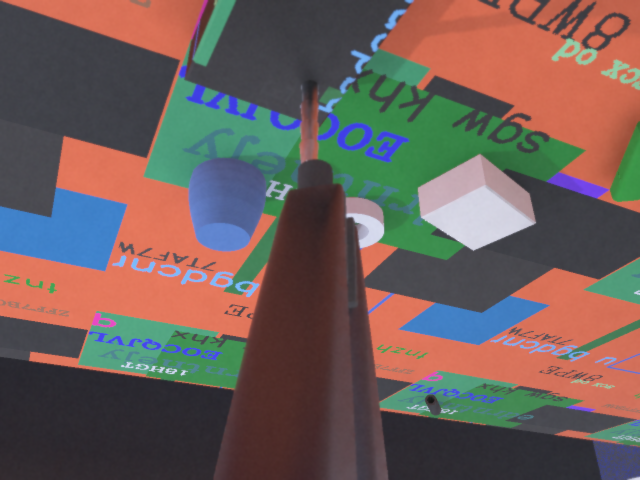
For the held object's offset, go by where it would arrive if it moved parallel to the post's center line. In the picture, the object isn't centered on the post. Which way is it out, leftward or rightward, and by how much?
Rightward, 2 mm
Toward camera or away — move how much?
1 mm away from the camera.
